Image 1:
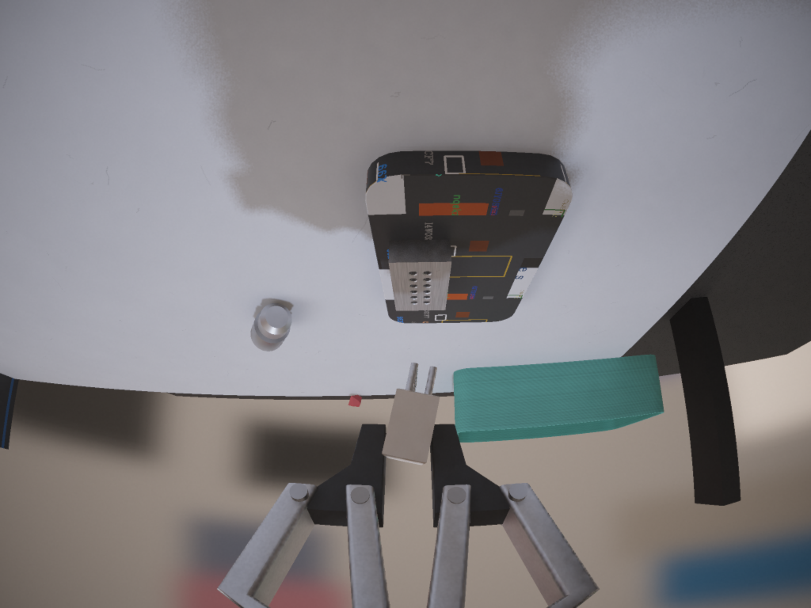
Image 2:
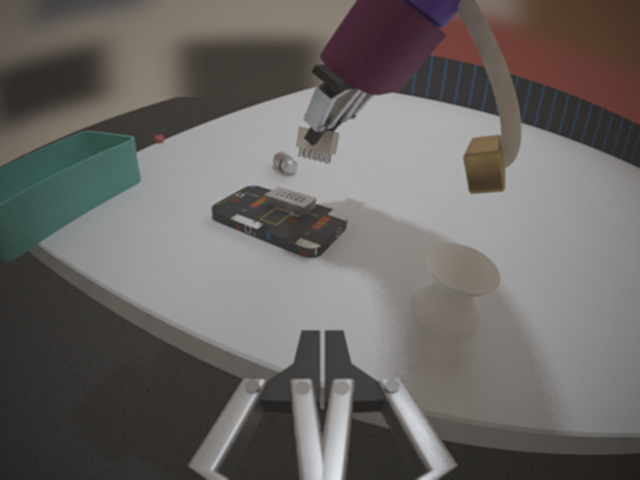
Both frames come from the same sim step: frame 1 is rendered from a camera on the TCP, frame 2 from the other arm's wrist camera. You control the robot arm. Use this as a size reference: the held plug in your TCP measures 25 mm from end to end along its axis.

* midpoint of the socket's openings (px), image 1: (420, 289)
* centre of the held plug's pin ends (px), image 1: (422, 376)
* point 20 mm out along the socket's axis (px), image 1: (421, 338)
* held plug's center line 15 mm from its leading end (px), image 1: (412, 425)
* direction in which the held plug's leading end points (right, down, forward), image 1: [0.21, -0.90, 0.39]
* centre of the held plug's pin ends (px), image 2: (313, 160)
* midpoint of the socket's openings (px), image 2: (290, 196)
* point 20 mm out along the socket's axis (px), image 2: (290, 175)
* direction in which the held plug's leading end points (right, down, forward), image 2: [-0.17, 0.91, 0.38]
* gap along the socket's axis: 39.3 mm
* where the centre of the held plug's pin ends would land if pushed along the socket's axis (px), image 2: (311, 202)
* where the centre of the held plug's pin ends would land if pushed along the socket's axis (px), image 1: (420, 260)
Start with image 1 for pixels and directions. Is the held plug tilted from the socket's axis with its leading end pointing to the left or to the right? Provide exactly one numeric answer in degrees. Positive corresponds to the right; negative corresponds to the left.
12
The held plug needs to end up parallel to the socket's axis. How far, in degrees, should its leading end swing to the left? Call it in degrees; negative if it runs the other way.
12
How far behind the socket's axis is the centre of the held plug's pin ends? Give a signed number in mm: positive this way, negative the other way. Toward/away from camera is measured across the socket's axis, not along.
-21.9
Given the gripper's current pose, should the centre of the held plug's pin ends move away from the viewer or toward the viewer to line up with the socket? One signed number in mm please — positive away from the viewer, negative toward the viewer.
21.9
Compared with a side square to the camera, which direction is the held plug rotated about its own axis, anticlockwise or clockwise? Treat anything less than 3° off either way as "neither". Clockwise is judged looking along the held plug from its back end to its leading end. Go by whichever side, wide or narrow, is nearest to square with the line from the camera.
neither
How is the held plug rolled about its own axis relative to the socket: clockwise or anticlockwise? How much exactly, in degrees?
2° clockwise
